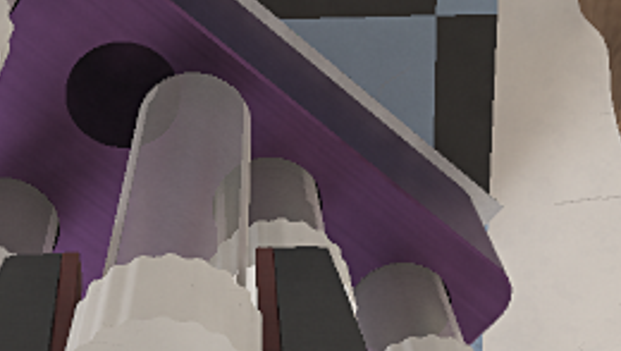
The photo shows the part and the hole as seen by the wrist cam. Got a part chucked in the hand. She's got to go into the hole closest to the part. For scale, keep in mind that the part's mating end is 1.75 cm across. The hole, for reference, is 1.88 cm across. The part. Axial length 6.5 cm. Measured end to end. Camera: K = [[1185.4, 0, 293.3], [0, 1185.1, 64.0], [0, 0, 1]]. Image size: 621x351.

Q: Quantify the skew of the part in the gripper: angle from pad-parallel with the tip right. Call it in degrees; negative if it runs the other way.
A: 3.2

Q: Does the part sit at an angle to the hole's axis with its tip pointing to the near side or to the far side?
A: near side

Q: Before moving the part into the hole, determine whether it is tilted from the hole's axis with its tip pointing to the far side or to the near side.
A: near side

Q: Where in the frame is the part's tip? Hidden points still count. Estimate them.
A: [195, 121]

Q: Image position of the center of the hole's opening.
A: [123, 95]

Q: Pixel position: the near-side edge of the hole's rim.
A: [127, 41]

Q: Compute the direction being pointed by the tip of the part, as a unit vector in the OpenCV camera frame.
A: [-0.02, -0.41, 0.91]

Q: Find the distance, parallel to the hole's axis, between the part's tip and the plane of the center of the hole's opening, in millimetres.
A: 10.4 mm

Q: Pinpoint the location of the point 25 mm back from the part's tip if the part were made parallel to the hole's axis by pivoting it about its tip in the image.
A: [194, 193]

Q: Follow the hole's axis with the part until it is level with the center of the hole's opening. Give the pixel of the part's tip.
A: [195, 96]
